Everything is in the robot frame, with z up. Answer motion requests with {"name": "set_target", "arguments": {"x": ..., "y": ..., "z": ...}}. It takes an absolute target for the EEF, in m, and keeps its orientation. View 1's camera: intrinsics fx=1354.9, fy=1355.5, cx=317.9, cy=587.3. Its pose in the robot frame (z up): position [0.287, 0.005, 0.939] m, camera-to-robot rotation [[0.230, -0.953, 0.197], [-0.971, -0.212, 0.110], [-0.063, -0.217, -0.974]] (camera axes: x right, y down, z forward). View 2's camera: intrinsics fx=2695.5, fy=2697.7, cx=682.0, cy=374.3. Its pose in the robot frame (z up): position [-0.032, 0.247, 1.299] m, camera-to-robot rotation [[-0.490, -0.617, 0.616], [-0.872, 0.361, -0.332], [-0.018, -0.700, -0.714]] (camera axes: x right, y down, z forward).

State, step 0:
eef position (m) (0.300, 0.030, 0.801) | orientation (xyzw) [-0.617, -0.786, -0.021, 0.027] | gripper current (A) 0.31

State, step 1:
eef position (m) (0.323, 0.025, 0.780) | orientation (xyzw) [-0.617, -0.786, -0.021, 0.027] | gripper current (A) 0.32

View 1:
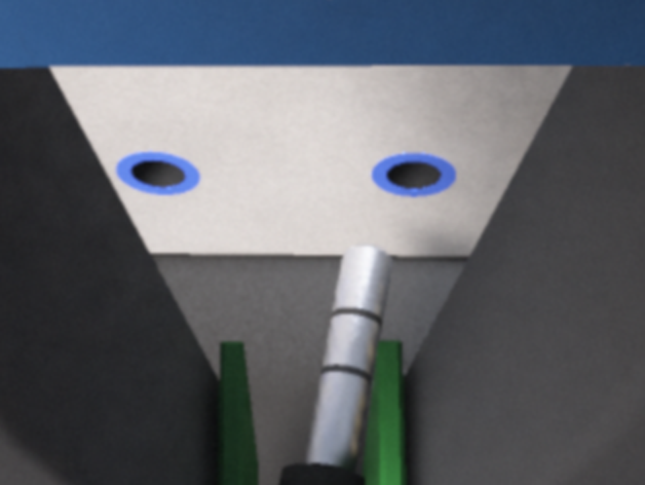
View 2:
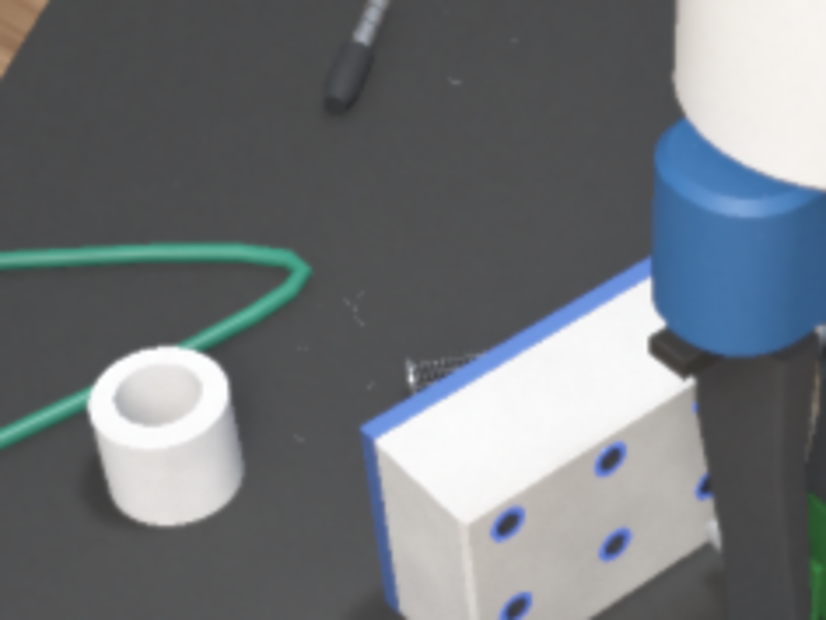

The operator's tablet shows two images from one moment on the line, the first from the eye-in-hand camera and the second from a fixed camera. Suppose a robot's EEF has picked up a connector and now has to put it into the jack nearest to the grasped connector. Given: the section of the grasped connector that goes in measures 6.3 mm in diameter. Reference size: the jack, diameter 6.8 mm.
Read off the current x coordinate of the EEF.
0.323

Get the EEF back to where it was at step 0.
{"name": "set_target", "arguments": {"x": 0.300, "y": 0.030, "z": 0.801}}

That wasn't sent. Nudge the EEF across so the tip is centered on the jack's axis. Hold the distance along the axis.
{"name": "set_target", "arguments": {"x": 0.324, "y": 0.020, "z": 0.786}}
